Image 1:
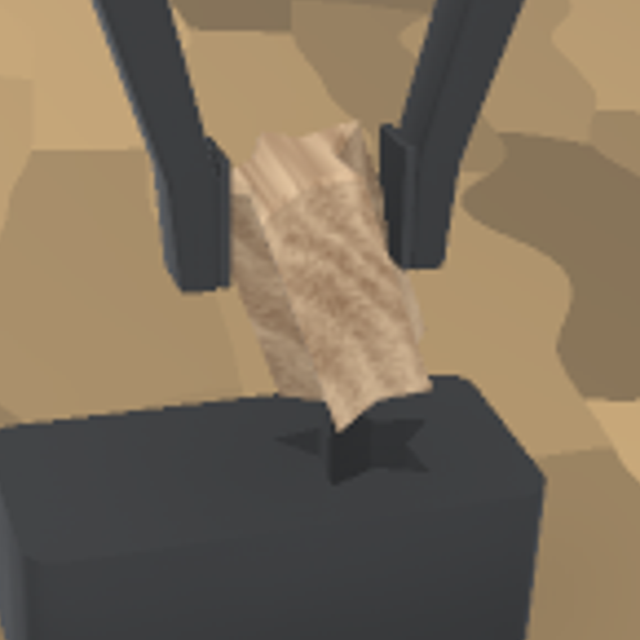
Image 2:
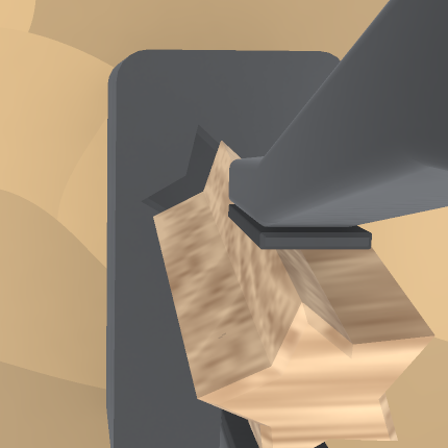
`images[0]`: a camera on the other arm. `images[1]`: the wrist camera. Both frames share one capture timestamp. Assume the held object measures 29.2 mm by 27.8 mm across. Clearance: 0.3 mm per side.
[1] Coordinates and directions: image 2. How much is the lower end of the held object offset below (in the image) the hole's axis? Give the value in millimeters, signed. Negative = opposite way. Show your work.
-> Leading end at [237, 212], hole at [220, 201]
Gap along the axis ≈ 13.3 mm
Pushed straight in, it lands at [221, 201]
Its miss has a component of 0.0 px toward the top of the picture
Scale that way ≈ 4.99 px/mm
Offset = 0.0 / 4.99 = 0.0 mm
Answer: 0.0

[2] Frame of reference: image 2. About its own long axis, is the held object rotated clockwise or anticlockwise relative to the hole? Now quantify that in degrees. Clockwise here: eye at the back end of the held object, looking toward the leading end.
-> 0 degrees

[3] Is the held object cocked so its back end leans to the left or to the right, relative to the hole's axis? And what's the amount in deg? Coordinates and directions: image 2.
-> Right, 1 degree

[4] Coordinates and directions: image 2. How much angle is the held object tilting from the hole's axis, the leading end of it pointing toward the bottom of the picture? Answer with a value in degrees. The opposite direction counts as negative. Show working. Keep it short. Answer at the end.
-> Leading end at [237, 212]
30 mm back along its center line: [284, 316]
If it were straight, that would be at [287, 247]
The difference has a component of 72.7 px toward the bottom of the picture
At about 6.9 px/mm, that's 72.7 / 6.9 = 10.5 mm
Its back end leans asin(10.5 / 30) = 20° that way, so its leading end points toward the top of the picture
Answer: -20
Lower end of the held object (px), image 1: [363, 380]
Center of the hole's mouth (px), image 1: [358, 443]
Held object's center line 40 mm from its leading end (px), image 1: [298, 195]
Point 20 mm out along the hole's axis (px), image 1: [365, 346]
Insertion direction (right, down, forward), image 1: [-0.06, 0.85, 0.52]
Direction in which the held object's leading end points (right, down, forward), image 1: [0.26, 0.74, 0.61]
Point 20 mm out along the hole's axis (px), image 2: [244, 218]
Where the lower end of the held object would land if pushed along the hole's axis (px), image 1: [359, 443]

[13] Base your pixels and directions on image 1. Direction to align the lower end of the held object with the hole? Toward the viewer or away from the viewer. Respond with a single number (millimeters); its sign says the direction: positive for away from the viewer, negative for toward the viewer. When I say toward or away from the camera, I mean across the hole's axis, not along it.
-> 0.2

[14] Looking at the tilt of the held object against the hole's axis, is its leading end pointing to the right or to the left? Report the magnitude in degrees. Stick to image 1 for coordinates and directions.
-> Right, 19 degrees
